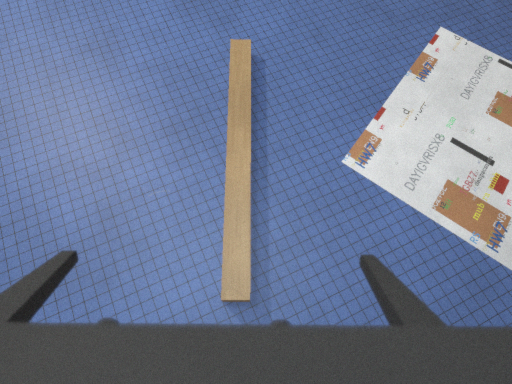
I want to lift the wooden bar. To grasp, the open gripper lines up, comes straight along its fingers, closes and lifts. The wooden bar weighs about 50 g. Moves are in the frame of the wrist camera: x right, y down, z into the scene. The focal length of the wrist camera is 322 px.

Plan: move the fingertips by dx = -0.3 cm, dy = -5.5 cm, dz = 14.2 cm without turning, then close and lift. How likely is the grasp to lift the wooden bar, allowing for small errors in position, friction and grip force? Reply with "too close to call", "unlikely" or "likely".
too close to call

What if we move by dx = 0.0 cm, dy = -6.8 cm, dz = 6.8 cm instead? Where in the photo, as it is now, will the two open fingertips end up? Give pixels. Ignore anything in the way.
[141, 115] and [323, 120]

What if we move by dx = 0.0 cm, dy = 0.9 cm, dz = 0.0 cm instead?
[77, 280] and [359, 283]

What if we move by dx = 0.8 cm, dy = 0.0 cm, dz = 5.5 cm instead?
[147, 235] and [341, 238]

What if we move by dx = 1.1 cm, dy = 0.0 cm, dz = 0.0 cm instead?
[106, 255] and [388, 258]

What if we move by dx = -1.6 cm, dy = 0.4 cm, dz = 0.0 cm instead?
[34, 265] and [317, 269]

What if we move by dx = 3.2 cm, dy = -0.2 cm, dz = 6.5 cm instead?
[195, 229] and [379, 232]

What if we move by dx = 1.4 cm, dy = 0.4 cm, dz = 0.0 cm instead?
[114, 266] and [395, 270]

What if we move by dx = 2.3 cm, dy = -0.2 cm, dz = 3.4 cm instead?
[165, 236] and [385, 240]
